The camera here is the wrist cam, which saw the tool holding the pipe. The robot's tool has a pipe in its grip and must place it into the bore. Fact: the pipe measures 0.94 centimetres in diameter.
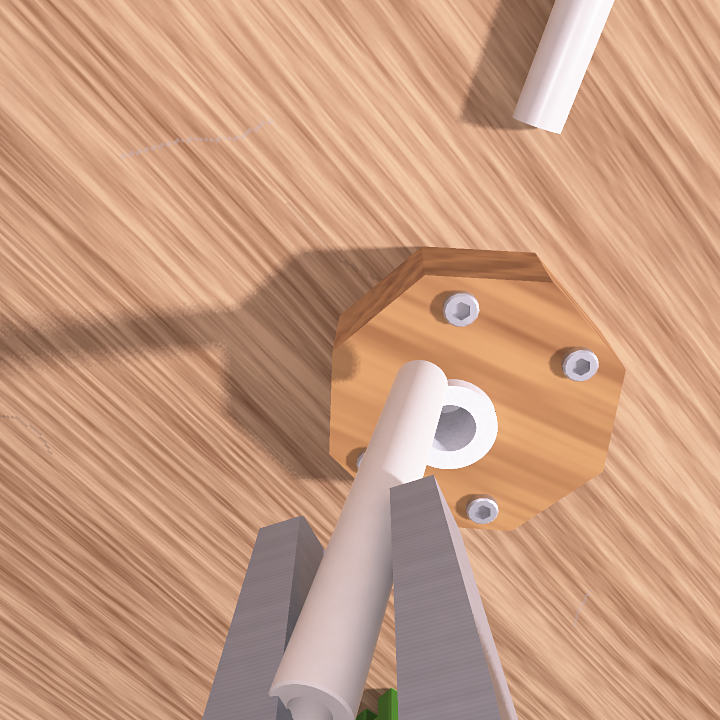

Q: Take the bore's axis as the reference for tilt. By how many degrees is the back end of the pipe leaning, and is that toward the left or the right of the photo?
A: 12.2°, toward the left.
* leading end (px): (421, 382)
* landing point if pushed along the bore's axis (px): (420, 363)
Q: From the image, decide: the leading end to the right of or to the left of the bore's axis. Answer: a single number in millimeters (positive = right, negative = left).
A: -4
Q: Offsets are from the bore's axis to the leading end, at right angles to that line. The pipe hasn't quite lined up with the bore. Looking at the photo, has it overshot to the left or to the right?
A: It has overshot to the left.
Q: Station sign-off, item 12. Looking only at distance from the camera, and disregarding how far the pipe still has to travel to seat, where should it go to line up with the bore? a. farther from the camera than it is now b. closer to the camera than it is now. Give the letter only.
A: a
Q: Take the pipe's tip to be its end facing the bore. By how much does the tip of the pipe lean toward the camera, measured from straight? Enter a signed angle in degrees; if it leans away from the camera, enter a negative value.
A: 3.9°
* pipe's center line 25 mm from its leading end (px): (391, 470)
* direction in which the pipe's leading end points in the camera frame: [0.25, -0.49, 0.83]
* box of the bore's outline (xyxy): [422, 405, 476, 451]
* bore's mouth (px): (449, 428)
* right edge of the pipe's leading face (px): (447, 383)
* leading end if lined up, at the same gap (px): (452, 451)
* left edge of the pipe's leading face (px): (395, 382)
